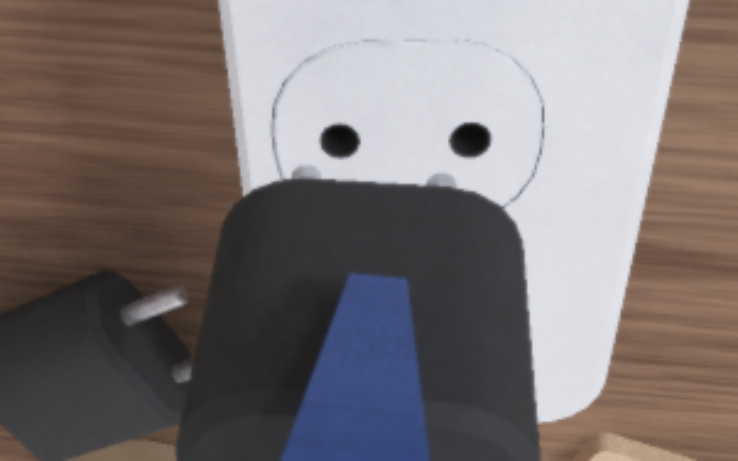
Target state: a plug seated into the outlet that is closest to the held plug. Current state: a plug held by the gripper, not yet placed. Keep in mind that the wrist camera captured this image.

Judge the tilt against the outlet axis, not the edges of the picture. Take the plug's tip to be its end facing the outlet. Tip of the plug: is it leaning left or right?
Left.
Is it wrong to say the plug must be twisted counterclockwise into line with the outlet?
No
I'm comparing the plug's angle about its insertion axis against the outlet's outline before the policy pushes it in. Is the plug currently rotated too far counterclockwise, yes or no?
No.
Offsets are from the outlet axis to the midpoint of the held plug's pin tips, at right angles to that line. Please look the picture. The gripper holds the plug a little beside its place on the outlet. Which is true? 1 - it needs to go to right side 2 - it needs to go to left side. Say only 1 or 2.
1
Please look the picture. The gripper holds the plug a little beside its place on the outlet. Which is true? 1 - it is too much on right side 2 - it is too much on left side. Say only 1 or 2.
2
